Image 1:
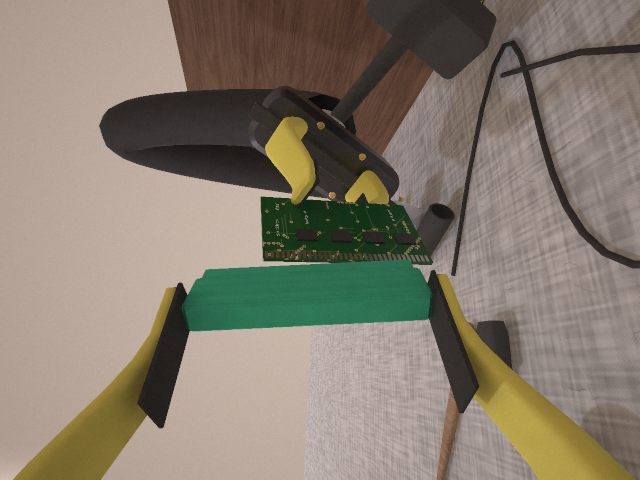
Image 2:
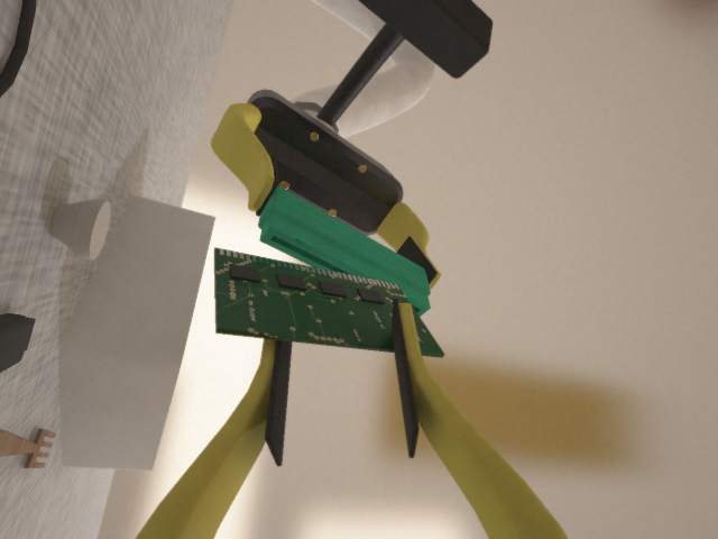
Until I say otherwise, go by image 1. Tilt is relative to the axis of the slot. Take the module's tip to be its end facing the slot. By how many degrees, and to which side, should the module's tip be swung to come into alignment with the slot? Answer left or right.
5 degrees, left

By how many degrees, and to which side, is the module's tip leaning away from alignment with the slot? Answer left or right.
5 degrees, right

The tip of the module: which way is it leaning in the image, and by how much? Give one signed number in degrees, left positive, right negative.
-5°

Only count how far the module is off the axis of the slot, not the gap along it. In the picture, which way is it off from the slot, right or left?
right

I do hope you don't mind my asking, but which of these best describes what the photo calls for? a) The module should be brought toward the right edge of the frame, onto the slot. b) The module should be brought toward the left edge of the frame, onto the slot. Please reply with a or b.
b

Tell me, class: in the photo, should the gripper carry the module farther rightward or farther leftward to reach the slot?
It should carry it farther leftward.

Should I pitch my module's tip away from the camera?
No.

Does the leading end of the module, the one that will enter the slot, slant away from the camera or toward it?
away
